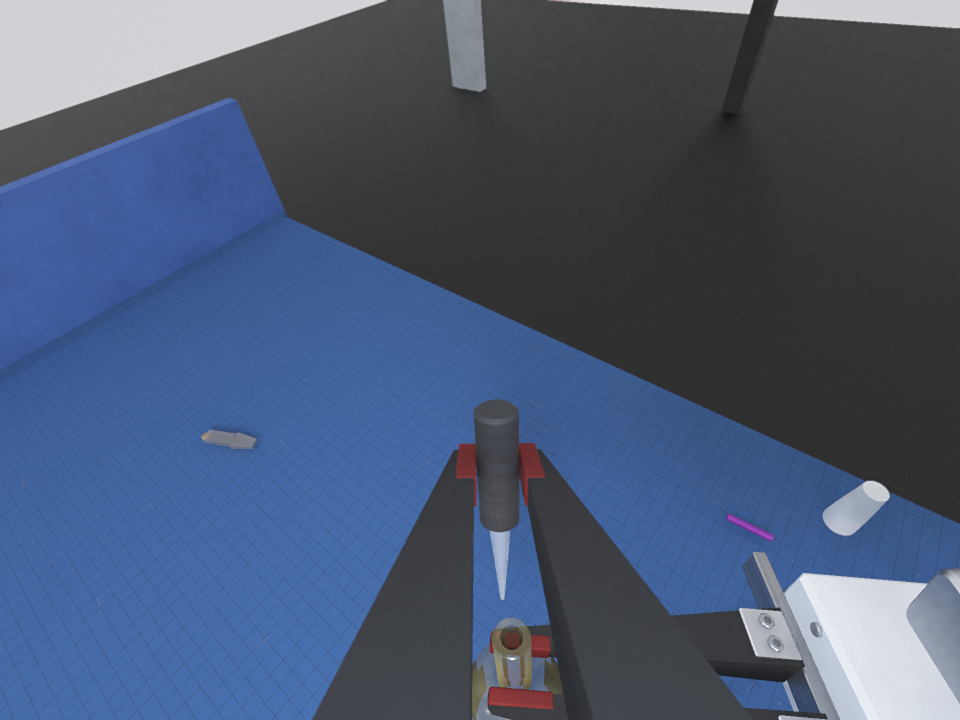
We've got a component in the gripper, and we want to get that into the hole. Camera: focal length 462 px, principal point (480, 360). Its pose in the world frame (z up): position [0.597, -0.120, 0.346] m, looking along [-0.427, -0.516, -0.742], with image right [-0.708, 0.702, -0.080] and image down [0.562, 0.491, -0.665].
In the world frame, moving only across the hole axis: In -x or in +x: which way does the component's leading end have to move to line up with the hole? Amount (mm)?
+x, 4.9 mm

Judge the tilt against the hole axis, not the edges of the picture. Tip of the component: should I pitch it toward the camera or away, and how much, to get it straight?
Away, 12°

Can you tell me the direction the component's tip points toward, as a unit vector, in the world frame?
[0.29, 0.25, -0.92]

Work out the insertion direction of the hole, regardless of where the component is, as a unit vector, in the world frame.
[0.13, 0.12, -0.98]

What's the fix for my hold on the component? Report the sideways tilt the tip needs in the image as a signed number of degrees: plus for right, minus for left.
2°

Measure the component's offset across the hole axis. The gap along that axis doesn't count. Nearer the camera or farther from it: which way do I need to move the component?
Nearer the camera.

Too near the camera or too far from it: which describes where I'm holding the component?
Too far from it.

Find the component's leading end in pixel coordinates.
(502, 597)

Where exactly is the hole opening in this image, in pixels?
(511, 637)

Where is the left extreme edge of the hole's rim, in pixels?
(500, 638)

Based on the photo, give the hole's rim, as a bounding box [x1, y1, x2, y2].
[500, 624, 523, 649]

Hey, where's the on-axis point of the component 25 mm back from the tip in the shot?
(500, 543)

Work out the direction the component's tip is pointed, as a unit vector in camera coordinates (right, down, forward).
[0.04, 0.90, 0.43]

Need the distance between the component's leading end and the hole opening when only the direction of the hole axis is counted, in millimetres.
6.4 mm

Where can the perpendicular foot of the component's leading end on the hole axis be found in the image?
(510, 628)

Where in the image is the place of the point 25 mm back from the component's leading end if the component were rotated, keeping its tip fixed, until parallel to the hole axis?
(498, 559)

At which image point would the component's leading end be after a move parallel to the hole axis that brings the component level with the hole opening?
(503, 606)

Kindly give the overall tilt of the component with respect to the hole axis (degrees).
13°
